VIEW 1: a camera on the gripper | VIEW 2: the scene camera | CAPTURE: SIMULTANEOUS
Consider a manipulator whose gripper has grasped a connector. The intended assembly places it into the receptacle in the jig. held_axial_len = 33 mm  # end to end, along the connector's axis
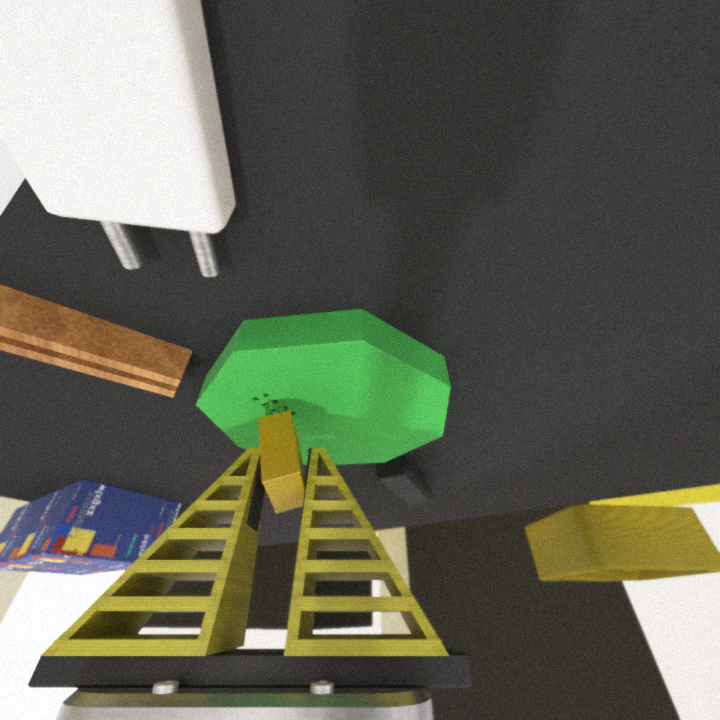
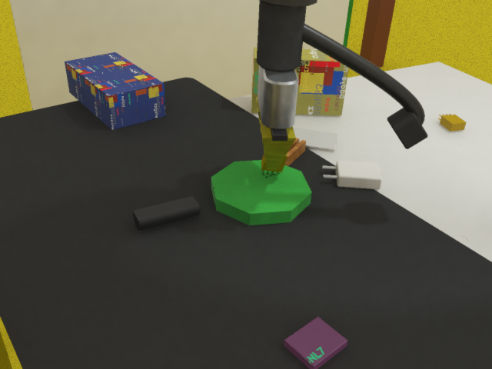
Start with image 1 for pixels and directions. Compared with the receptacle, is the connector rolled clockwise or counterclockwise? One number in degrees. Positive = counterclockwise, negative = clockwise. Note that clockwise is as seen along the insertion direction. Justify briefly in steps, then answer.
Across its leading end, its midline runs from x=269, y=417 to x=286, y=413
Matched to the receptacle, that would run from x=271, y=419 to x=284, y=410
So it's rolled about 30° clockwise
Final answer: -30

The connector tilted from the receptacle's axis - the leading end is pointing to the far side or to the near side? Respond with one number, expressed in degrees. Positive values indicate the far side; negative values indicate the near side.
14

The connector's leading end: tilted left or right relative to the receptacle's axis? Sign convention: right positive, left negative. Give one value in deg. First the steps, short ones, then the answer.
Leading end at x=278, y=415
30 mm back along its center line: x=286, y=486
If it were straight, that would be at x=263, y=496
The difference has a component of 20.5 px right
At about 3.15 px/mm, that's 20.5 / 3.15 = 6.5 mm
Its back end leans asin(6.5 / 30) = 13° that way, so its leading end points left
Final answer: -13

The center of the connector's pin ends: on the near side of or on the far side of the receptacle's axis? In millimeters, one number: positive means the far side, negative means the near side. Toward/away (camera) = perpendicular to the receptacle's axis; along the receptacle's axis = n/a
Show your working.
Image 1: leading end at x=278, y=415, receptacle at x=274, y=406
Image 2: leading end at x=269, y=172, receptacle at x=271, y=173
Let g be the gap along the axis, d the offset away from image 1's camera, and s the offset to the right in image 1
s ≈ 1.8 mm
In image 1 it looks 2.9 mm out along the axis: 0.87 g + 0.49 d = 2.9
In image 2 it looks -2.0 mm across the axis (right is positive): -0.99 d - 0.16 s = -2.0
Solving: g = 2.4 mm, d = 1.7 mm
Final answer: 1.7

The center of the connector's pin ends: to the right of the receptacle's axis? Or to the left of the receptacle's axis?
right

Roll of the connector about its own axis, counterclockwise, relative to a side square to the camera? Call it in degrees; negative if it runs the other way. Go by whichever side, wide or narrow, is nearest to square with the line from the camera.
6
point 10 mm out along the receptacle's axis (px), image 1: x=270, y=430
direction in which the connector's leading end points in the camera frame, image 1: [-0.27, -0.64, 0.72]
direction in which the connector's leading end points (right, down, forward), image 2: [-0.21, 0.64, 0.74]
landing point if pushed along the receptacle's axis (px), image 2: x=269, y=174
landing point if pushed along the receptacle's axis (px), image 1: x=279, y=409
